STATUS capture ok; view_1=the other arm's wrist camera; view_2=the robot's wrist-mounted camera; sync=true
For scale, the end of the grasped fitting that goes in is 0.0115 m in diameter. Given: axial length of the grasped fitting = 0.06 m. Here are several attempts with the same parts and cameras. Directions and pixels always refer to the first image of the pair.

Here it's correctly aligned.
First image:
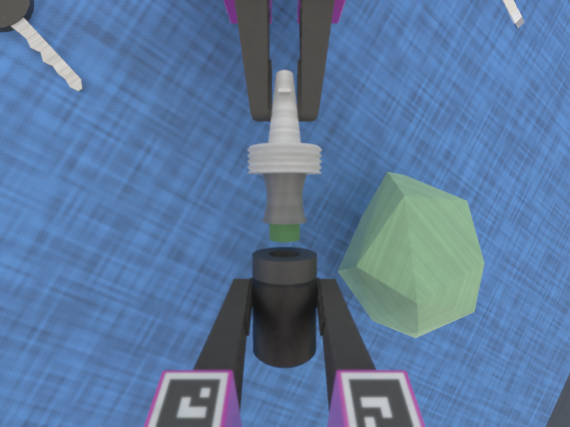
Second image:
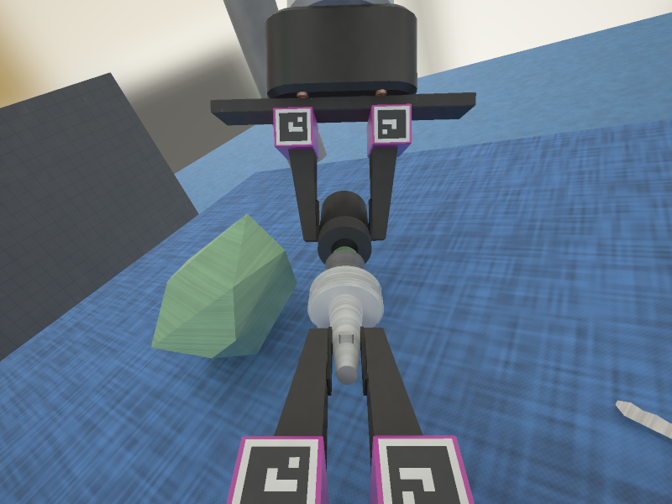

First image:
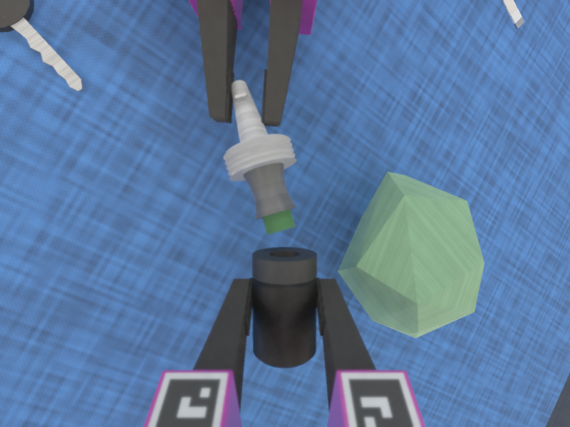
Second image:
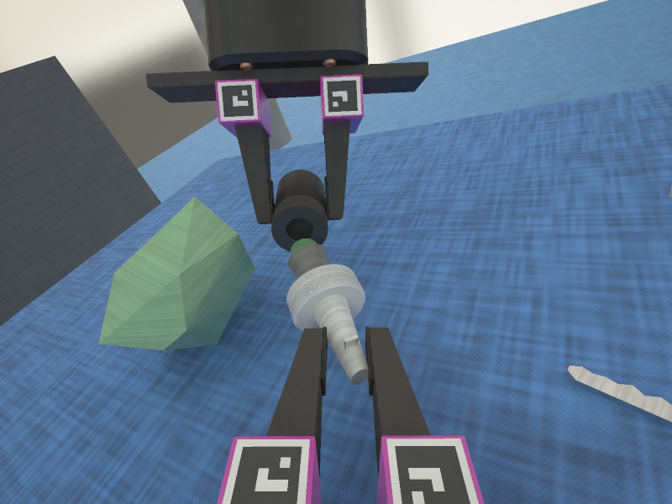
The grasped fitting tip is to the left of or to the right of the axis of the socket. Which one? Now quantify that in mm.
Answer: left, 1 mm
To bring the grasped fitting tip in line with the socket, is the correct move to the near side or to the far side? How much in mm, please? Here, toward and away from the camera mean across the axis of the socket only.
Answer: near side, 4 mm
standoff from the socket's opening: 8 mm

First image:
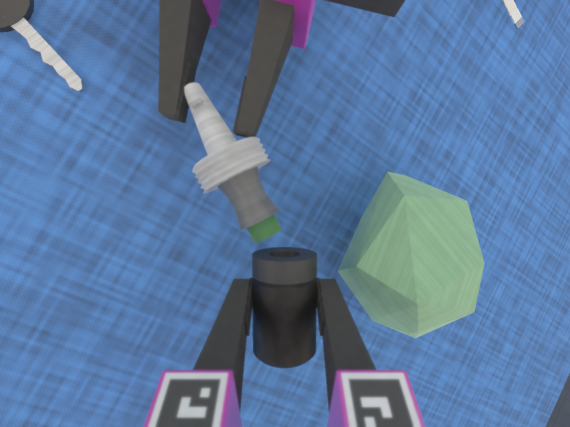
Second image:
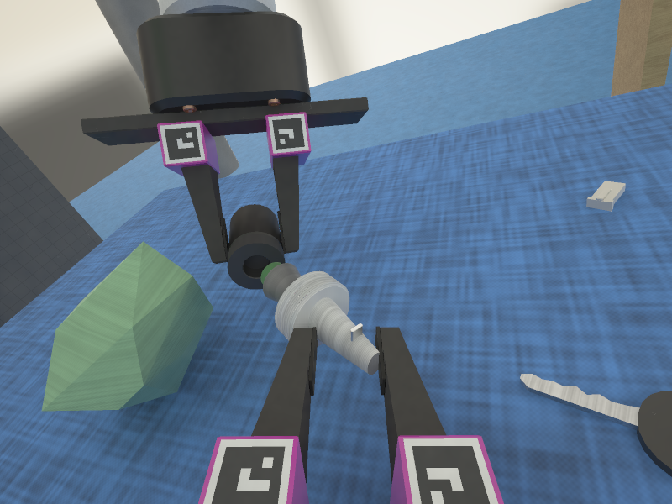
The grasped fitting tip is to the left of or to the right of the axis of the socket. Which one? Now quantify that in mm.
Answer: left, 6 mm
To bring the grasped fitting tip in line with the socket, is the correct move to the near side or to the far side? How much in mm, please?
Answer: 0 mm
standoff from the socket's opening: 7 mm
